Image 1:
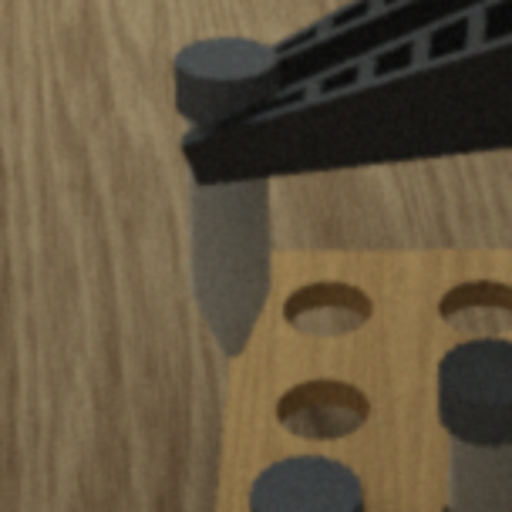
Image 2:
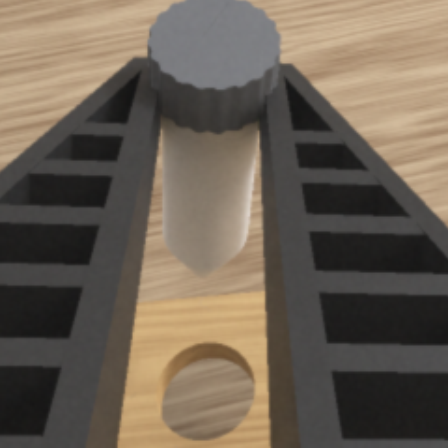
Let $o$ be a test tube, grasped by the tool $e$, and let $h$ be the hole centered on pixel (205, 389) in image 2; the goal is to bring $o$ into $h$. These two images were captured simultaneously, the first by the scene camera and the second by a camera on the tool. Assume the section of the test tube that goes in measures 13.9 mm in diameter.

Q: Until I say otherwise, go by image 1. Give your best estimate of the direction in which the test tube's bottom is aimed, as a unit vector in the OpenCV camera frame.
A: [0.00, 0.93, 0.37]

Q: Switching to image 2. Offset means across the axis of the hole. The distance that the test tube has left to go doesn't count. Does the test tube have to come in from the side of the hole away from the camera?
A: Yes

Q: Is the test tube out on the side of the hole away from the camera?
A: Yes

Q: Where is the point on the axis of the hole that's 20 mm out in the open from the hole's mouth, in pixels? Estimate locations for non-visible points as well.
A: [191, 331]

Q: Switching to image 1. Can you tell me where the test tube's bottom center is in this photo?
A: [232, 352]

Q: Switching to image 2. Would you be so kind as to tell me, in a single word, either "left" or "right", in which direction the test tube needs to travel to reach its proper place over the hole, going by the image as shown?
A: left

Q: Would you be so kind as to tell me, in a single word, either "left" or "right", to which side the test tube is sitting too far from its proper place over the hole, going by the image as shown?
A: right

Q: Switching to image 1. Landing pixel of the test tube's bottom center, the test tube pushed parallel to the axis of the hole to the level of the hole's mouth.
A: [235, 406]

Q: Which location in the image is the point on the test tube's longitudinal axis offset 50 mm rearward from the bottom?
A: [226, 92]

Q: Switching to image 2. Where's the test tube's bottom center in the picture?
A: [203, 269]

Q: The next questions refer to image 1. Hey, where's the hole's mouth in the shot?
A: [322, 409]

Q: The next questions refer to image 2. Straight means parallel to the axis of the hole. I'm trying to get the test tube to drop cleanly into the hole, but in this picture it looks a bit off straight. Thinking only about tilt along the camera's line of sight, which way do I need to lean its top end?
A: Away from the camera

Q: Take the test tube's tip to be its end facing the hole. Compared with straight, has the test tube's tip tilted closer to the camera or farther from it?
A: Farther from the camera.

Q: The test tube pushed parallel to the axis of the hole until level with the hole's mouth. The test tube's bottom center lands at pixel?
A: [210, 304]

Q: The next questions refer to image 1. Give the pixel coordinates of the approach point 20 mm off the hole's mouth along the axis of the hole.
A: [319, 318]

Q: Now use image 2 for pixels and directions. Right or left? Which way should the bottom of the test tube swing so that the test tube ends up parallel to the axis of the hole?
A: right

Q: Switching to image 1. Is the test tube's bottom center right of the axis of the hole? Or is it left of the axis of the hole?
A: left

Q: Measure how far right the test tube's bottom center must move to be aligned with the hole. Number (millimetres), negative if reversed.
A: 15
